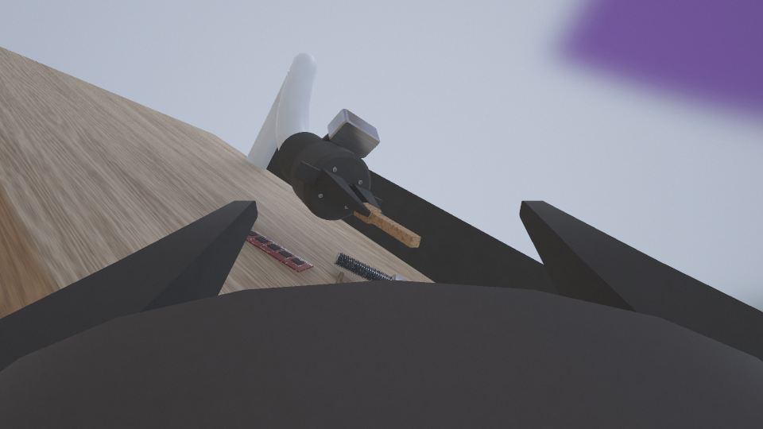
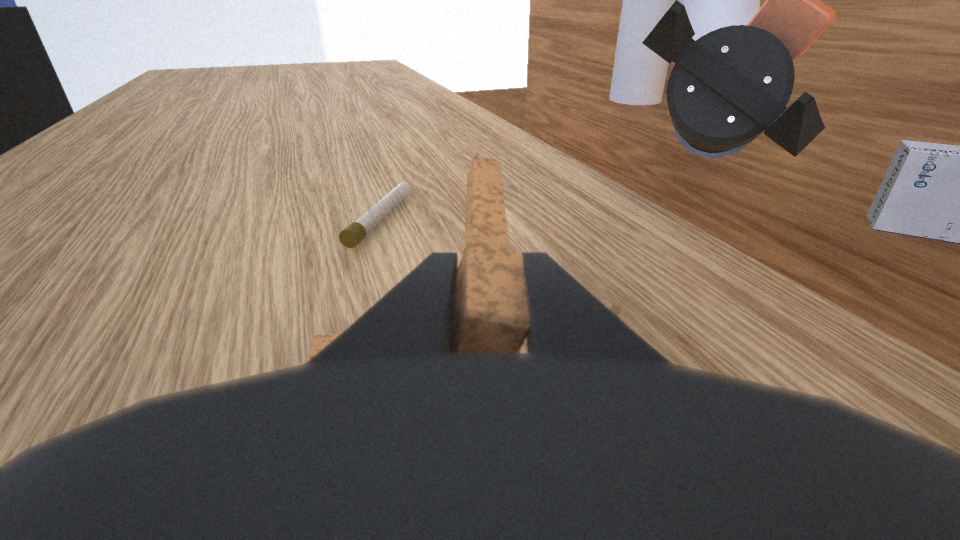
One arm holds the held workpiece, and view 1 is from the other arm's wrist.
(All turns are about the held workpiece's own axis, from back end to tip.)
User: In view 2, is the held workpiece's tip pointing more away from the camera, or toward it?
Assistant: Away

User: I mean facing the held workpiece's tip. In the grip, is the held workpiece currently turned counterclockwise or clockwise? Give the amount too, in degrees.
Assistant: Counterclockwise, 17.9°

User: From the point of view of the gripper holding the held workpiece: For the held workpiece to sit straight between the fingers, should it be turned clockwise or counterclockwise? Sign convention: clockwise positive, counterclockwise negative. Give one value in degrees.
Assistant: -17.9

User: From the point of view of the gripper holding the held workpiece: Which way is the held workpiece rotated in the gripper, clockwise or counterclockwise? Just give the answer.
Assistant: Clockwise
